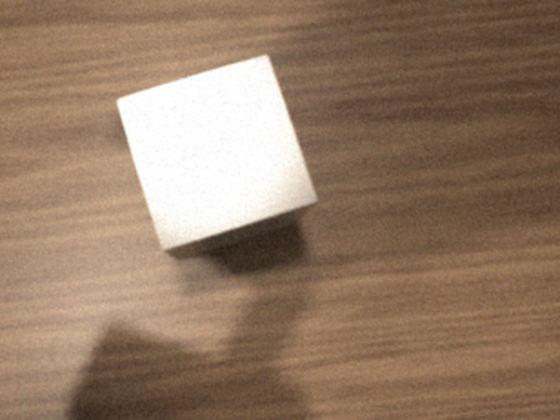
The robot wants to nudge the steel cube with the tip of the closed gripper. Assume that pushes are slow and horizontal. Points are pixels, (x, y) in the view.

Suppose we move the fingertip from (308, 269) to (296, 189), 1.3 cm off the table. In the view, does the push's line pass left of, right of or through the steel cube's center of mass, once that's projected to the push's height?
Right of it

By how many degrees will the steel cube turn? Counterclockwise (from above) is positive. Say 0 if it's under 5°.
33
